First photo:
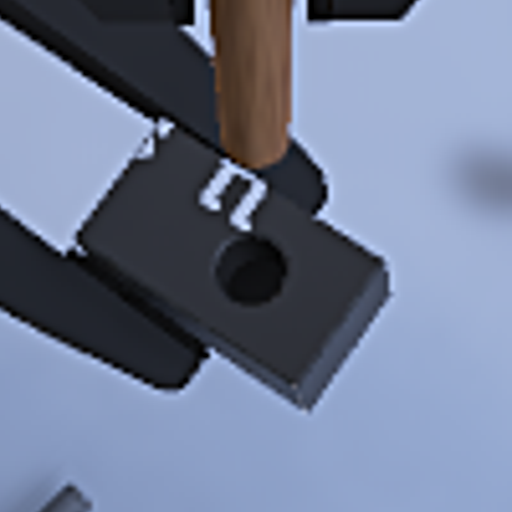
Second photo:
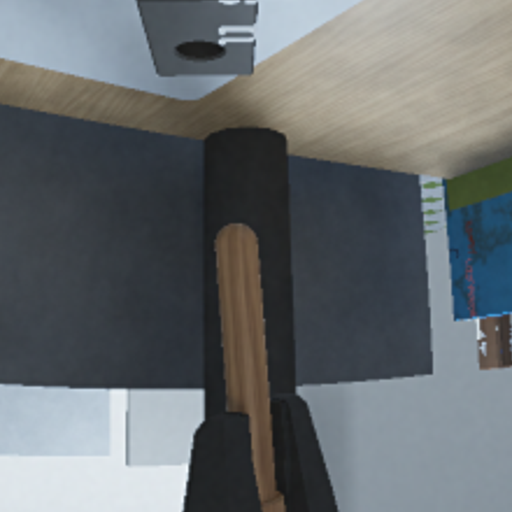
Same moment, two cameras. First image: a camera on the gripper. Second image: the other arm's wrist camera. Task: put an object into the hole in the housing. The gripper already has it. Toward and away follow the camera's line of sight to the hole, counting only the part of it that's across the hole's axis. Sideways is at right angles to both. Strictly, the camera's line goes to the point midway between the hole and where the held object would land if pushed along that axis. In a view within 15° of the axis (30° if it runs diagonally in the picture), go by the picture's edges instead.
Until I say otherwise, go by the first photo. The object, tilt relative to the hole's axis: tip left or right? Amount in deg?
6 degrees left
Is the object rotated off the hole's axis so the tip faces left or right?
left
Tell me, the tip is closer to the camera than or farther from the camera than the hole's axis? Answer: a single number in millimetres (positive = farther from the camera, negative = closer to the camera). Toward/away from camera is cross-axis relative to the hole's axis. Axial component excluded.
2.5
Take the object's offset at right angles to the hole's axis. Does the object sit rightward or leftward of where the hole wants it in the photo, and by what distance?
Rightward, 5.2 mm
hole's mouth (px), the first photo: [250, 269]
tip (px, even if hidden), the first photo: [255, 145]
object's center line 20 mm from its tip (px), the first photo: [252, 62]
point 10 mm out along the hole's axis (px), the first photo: [239, 244]
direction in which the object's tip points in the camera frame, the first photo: [-0.02, 0.35, 0.93]
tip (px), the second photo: [234, 223]
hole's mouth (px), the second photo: [199, 51]
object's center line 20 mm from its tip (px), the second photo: [244, 346]
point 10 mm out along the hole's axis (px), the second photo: [199, 107]
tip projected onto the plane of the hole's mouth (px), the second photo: [233, 53]
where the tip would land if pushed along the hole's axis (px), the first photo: [285, 233]
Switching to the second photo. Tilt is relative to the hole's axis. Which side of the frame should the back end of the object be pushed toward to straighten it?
Left
